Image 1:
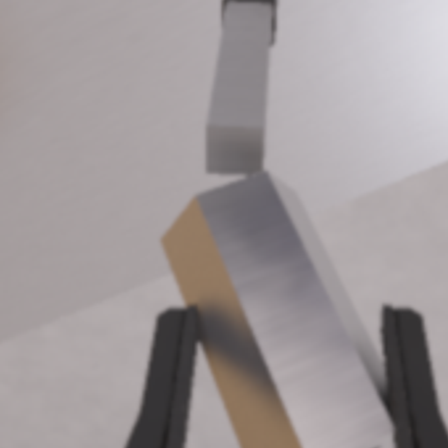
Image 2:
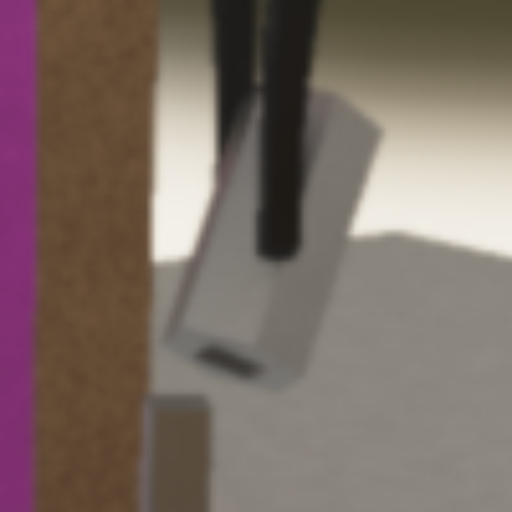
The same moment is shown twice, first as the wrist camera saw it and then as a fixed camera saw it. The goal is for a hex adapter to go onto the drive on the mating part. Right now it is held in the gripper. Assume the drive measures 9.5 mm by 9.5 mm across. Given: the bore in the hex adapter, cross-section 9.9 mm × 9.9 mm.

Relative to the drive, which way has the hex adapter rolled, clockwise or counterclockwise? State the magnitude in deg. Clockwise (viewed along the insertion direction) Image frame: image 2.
counterclockwise, 3 degrees
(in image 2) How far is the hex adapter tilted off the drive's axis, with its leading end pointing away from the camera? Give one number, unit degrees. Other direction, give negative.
-30
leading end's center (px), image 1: (229, 213)
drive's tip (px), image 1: (234, 151)
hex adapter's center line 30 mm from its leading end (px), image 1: (308, 391)
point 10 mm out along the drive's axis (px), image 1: (230, 190)
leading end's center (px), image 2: (230, 362)
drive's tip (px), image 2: (178, 402)
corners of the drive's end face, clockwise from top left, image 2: (142, 394), (204, 393), (213, 409), (150, 410)
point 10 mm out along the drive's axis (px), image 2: (179, 336)
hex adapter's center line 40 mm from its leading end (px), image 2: (310, 122)
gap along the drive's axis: 6.1 mm
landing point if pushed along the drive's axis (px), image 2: (229, 402)
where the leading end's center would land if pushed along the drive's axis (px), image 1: (231, 190)
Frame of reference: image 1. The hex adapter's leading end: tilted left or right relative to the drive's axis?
left
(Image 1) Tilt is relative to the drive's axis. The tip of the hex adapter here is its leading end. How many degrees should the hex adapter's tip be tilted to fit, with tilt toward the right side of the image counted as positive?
27°
